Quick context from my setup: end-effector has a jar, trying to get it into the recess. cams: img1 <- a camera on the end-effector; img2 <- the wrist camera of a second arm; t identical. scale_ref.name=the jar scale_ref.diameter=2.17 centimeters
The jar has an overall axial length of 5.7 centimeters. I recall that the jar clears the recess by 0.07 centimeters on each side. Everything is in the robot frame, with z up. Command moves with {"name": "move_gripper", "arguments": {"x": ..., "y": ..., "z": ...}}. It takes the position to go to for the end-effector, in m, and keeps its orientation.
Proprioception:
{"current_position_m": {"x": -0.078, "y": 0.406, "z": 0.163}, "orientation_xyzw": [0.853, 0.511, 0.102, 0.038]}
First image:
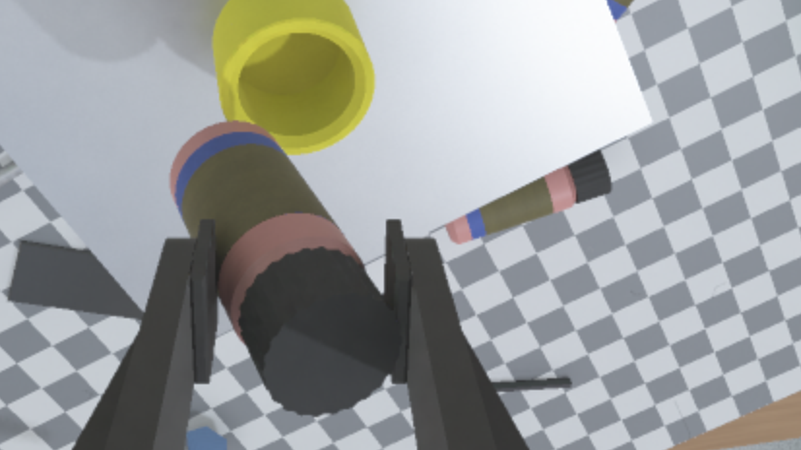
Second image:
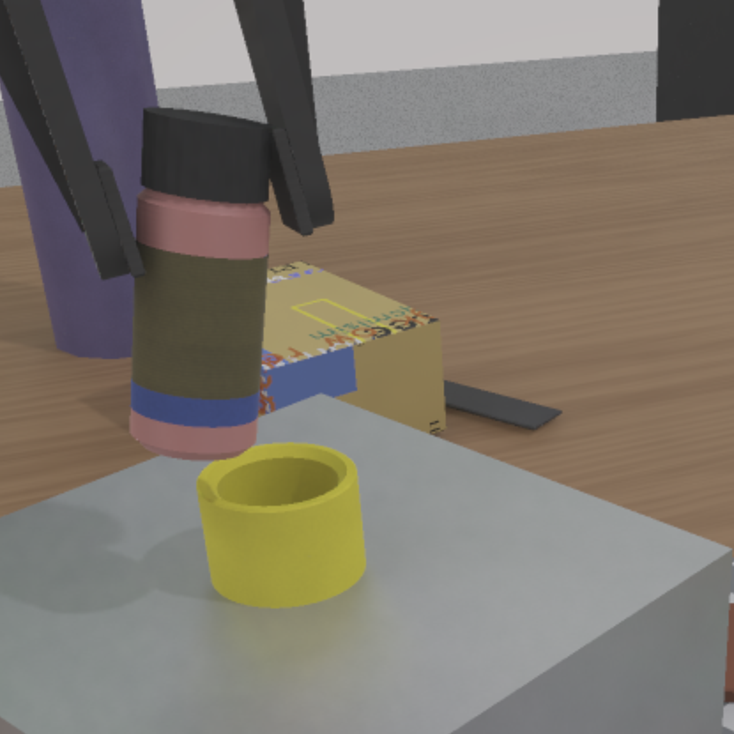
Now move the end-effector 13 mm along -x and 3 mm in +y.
{"name": "move_gripper", "arguments": {"x": -0.091, "y": 0.409, "z": 0.163}}
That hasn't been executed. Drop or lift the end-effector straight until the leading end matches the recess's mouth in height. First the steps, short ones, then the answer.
Now at {"x": -0.078, "y": 0.406, "z": 0.163}
Move by {"x": 0.000, "y": 0.000, "z": -0.013}
x: -0.078 + 0.000 = -0.078
y: 0.406 + 0.000 = 0.406
z: 0.163 - 0.013 = 0.150
Answer: {"name": "move_gripper", "arguments": {"x": -0.078, "y": 0.406, "z": 0.150}}
